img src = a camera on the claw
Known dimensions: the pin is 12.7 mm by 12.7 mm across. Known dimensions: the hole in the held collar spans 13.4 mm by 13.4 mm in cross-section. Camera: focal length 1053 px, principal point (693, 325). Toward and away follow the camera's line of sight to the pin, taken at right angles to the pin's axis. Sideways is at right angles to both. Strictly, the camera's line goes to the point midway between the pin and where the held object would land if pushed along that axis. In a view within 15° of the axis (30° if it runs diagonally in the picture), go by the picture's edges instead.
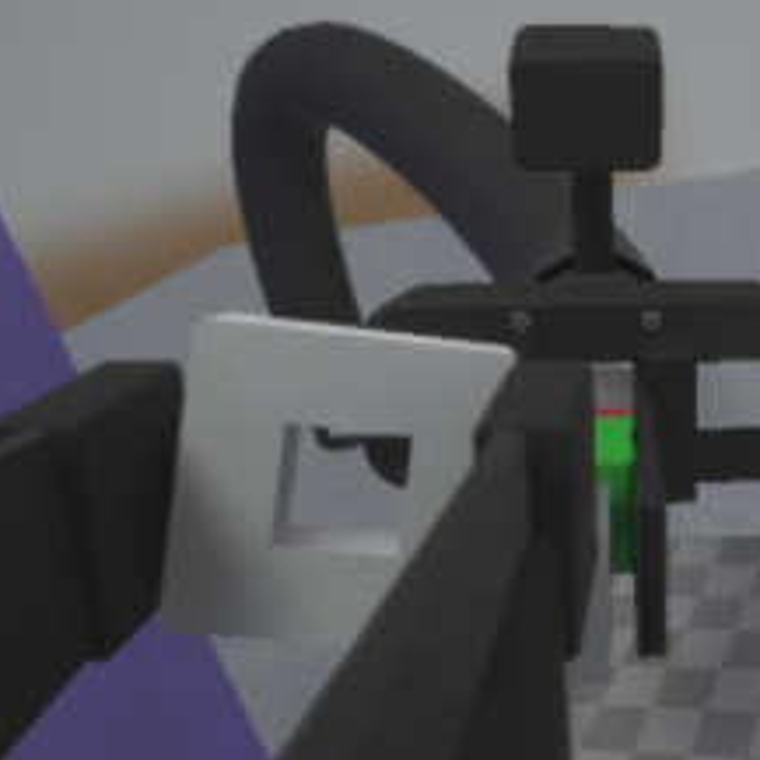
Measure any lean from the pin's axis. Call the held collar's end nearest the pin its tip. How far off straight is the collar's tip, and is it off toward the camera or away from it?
7°, away from the camera

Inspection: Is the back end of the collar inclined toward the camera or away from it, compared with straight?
The back end is inclined 7° toward the camera.

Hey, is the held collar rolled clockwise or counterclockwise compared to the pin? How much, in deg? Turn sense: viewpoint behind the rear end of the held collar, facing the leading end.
9° clockwise

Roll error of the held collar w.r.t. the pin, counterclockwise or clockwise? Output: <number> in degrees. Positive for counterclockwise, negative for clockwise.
-9

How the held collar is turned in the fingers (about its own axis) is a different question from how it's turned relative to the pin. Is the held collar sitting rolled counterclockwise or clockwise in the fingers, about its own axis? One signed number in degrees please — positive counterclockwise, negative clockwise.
-8

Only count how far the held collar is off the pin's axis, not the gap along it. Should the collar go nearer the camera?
No

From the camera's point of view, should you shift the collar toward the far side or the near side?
The far side

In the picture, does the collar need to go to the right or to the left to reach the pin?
It needs to go to the right.

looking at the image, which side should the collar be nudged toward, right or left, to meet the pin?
right

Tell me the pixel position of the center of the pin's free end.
(558, 637)

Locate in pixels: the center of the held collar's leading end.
(355, 472)

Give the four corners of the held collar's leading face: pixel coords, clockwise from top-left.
(220, 311), (518, 347), (482, 624), (185, 602)

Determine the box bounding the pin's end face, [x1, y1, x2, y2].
[506, 588, 610, 687]

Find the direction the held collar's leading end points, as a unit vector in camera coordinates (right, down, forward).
[-0.17, -0.06, 0.98]

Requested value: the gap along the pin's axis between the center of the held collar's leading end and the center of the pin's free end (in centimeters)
0.33

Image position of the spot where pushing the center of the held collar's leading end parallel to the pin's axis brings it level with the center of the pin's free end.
(361, 464)
